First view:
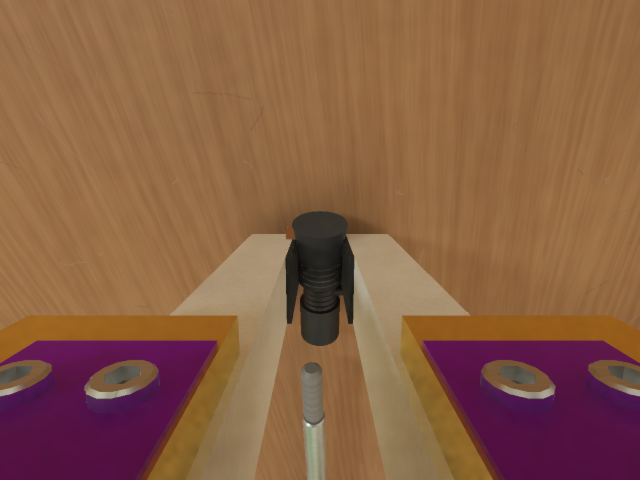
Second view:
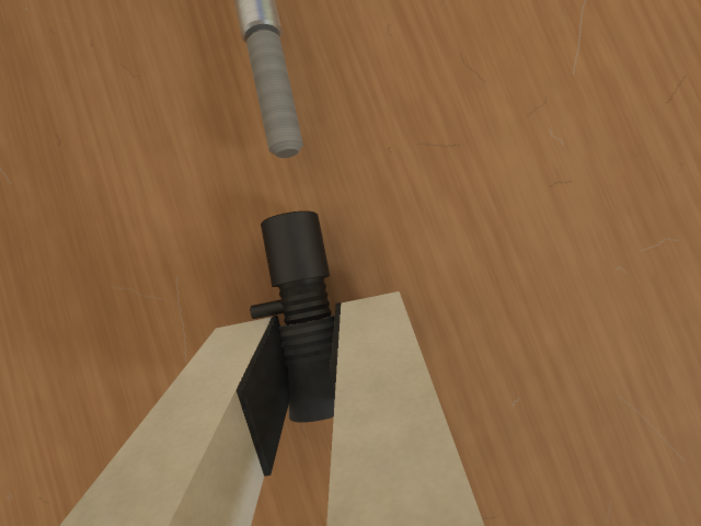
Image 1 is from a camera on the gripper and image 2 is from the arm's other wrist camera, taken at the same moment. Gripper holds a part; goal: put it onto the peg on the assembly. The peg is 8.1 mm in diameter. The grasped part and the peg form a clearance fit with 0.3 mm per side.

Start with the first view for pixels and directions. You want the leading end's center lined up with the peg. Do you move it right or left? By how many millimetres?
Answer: left, 3.7 mm
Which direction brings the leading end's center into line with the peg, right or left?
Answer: left
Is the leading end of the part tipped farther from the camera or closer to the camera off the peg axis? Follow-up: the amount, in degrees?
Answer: 0°
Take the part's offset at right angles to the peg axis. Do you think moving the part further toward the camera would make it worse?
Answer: No
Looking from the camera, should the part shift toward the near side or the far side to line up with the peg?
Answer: Near side
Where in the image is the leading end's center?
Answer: (319, 332)
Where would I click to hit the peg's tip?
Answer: (311, 368)
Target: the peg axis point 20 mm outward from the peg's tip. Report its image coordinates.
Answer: (309, 329)
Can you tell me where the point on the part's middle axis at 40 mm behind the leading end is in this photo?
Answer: (319, 238)
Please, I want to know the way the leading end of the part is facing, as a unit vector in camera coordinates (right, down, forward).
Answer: [0.00, 0.86, 0.52]
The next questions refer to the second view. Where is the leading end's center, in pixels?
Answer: (289, 219)
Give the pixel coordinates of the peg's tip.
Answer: (287, 153)
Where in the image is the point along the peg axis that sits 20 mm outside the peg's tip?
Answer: (305, 237)
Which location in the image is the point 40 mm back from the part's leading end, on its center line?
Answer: (321, 386)
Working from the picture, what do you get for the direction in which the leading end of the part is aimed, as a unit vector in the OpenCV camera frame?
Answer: [-0.20, -0.98, 0.09]
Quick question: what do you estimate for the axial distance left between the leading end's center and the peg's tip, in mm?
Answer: 14.0 mm
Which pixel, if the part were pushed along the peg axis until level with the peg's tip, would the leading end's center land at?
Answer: (277, 163)
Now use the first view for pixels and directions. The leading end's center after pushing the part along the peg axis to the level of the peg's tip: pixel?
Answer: (320, 358)
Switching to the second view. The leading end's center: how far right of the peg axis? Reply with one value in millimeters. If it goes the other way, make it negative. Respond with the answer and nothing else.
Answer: -2.7
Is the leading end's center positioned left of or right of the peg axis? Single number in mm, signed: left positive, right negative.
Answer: 2.7
